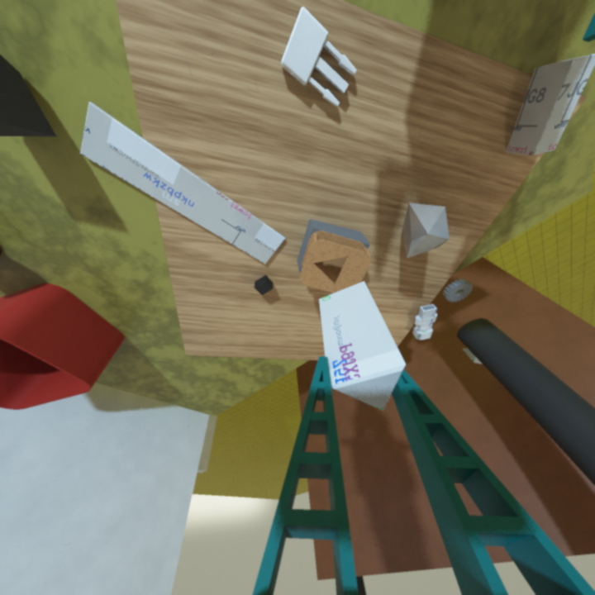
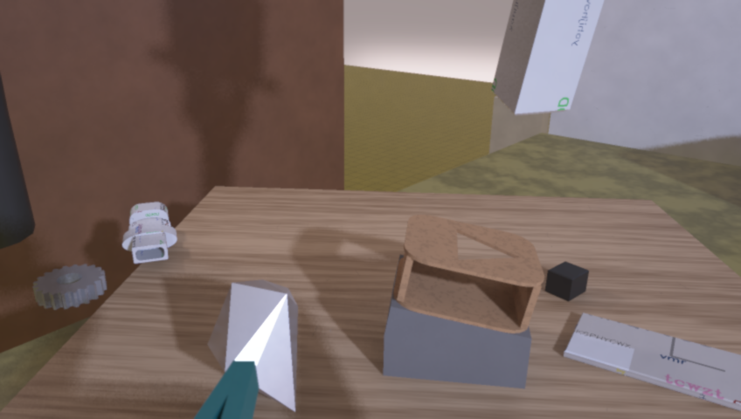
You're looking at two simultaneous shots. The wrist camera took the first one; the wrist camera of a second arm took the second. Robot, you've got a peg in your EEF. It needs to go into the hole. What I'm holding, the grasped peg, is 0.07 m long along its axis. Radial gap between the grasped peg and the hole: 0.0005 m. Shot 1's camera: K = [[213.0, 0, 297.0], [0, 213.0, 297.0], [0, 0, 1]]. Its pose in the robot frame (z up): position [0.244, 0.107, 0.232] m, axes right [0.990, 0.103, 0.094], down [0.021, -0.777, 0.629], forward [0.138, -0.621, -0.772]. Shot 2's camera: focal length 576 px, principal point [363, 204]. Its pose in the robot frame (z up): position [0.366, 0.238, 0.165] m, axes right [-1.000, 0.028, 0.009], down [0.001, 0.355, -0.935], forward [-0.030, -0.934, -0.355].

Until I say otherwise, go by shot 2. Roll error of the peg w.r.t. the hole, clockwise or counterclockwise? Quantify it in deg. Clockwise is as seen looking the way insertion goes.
12° counterclockwise
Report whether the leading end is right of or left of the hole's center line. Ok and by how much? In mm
2.1 mm right
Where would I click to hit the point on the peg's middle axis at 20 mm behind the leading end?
[538, 55]
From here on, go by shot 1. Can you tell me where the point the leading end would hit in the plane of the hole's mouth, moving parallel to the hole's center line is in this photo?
[337, 256]
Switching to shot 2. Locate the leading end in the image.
[524, 106]
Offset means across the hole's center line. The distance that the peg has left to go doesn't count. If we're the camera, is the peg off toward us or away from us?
toward us
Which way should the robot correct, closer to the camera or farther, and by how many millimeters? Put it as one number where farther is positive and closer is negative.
+13.7 mm
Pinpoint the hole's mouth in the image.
[478, 248]
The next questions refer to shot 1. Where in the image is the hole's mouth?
[331, 268]
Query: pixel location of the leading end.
[345, 299]
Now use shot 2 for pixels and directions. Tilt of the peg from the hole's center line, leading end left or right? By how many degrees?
0°
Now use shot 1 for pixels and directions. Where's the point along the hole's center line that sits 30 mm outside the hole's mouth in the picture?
[334, 285]
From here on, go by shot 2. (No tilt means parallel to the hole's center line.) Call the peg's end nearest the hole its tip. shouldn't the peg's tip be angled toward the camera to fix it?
yes
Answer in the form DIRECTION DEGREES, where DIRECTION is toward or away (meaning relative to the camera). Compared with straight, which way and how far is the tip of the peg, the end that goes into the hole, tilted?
away 5
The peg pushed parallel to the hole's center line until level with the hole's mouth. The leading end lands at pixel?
[479, 261]
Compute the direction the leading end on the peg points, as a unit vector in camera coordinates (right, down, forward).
[-0.14, 0.89, 0.44]
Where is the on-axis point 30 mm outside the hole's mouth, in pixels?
[495, 187]
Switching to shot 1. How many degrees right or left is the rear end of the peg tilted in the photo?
3° right.
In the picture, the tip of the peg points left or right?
left
